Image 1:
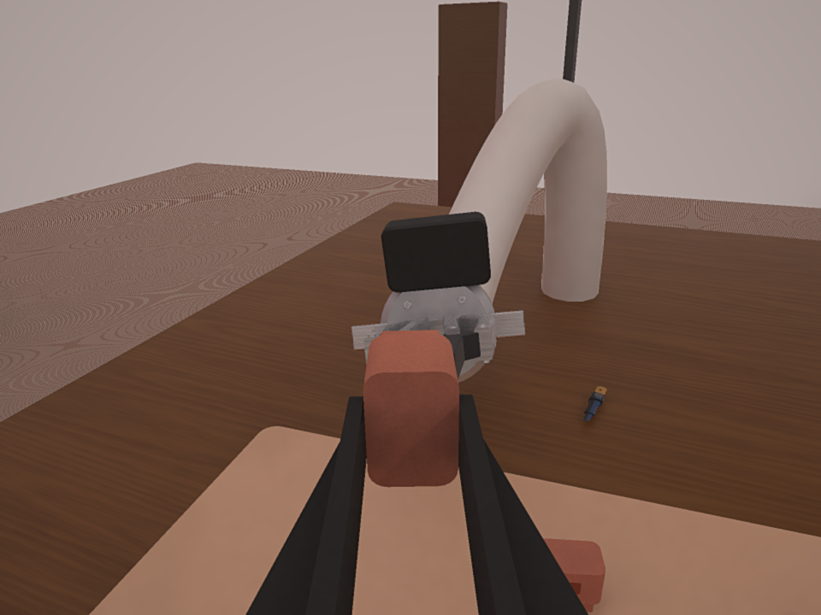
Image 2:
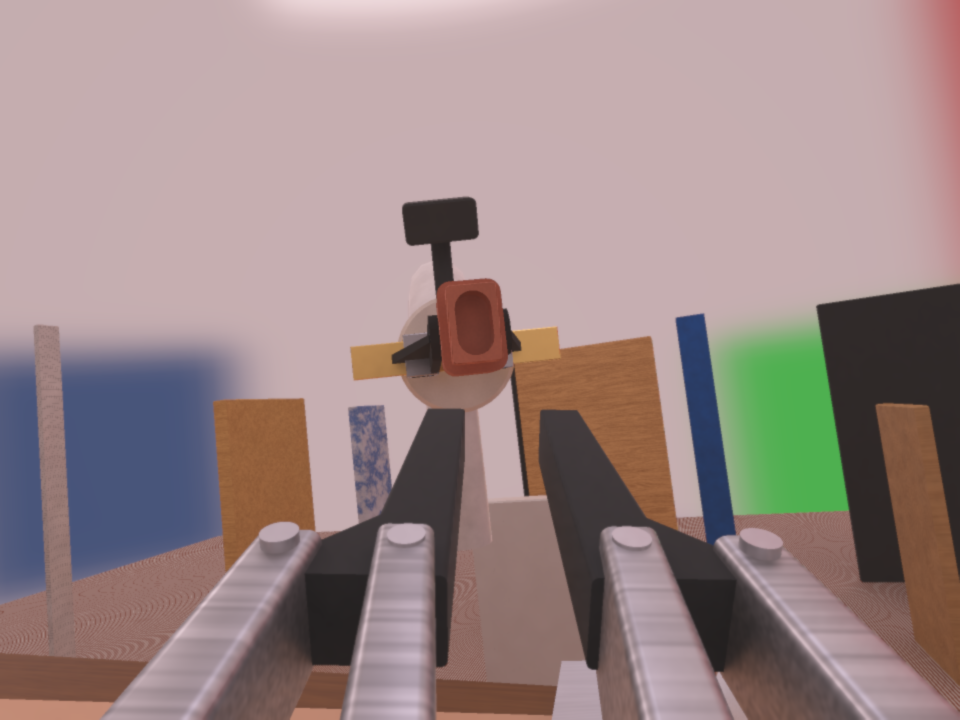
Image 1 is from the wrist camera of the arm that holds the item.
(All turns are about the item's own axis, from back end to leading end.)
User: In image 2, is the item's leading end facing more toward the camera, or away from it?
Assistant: Toward
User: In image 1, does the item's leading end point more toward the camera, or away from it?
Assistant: Away
